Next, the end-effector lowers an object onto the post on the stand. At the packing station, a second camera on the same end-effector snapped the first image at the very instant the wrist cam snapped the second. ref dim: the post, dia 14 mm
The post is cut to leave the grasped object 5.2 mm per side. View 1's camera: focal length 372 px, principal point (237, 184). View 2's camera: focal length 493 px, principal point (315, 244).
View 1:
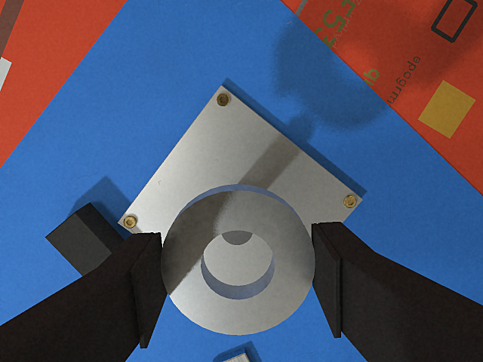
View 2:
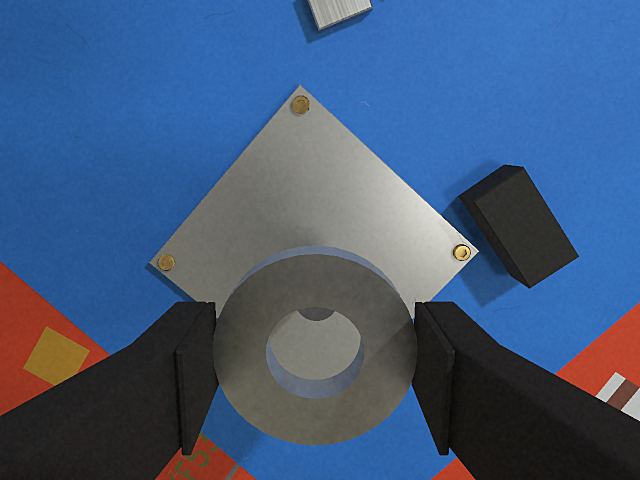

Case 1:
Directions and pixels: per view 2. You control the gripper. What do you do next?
It's lined up and straight, so push it straight on.

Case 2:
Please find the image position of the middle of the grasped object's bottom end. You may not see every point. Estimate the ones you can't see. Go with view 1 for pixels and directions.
(237, 254)

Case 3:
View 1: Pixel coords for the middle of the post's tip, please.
(236, 229)

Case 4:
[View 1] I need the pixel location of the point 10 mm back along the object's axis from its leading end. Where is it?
(237, 265)

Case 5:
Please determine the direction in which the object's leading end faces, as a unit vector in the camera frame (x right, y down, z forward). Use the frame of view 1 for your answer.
[0.00, -0.20, 0.98]

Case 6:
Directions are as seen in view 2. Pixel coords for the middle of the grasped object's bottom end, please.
(315, 337)

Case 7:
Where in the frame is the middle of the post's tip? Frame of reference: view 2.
(316, 300)

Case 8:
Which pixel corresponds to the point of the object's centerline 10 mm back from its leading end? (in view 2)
(315, 353)

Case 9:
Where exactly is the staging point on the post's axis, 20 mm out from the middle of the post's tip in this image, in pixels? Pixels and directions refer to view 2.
(316, 322)

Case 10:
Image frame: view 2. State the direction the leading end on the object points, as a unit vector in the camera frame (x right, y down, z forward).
[0.00, -0.21, 0.98]

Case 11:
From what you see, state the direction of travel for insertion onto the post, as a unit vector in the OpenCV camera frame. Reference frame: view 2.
[0.00, -0.20, 0.98]

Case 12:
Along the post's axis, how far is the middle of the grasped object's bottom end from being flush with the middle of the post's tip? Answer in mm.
29.1 mm

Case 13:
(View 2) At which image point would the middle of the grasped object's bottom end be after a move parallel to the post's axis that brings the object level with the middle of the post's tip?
(315, 303)

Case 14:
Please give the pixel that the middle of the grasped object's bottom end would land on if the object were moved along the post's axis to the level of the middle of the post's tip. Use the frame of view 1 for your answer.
(237, 227)
